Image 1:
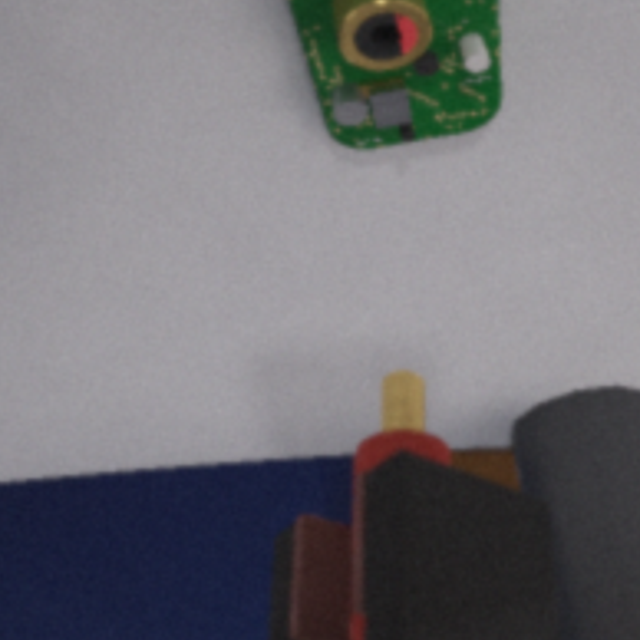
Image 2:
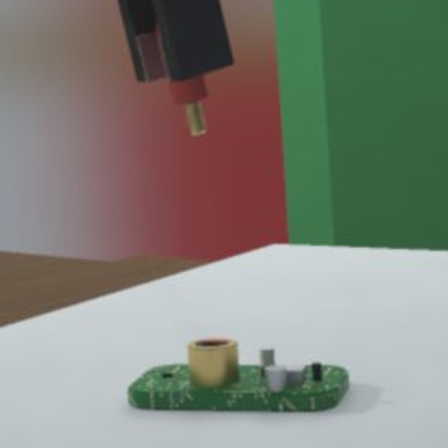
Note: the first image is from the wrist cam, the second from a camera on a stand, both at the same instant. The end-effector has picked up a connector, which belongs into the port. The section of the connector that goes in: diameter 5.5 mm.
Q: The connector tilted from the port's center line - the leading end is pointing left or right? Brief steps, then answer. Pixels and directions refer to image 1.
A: Leading end at (403, 378)
10 mm back along its center line: (403, 446)
If it were straight, that would be at (415, 449)
The difference has a component of 10.8 px left
At about 8.26 px/mm, that's 10.8 / 8.26 = 1.3 mm
Its back end leans asin(1.3 / 10) = 7° that way, so its leading end points right
Answer: Right

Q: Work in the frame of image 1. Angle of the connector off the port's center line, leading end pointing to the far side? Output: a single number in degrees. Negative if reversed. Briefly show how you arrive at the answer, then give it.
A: If it were straight, the connector would be seen about 62° from end-on
It's seen about 55° from end-on
Its back end leans 62 - 55 = 7° to the near side, so its leading end points to the far side
Answer: 7
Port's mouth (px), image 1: (385, 37)
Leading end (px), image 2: (198, 133)
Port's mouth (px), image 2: (212, 343)
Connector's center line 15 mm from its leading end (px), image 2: (187, 87)
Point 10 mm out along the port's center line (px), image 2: (210, 312)
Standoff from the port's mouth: 67.8 mm
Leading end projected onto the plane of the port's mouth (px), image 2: (212, 348)
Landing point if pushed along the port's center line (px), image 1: (346, 52)

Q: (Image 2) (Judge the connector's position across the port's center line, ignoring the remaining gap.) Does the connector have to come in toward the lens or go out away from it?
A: out

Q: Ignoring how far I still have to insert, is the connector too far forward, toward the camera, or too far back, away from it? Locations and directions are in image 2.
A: It's too far forward.
